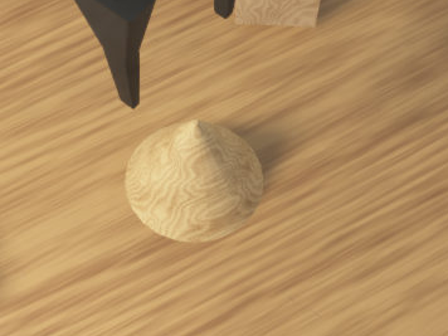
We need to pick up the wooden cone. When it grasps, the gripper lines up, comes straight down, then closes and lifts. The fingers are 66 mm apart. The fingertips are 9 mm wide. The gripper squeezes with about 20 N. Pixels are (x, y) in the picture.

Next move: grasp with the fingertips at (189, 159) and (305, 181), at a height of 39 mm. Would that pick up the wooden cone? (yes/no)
no
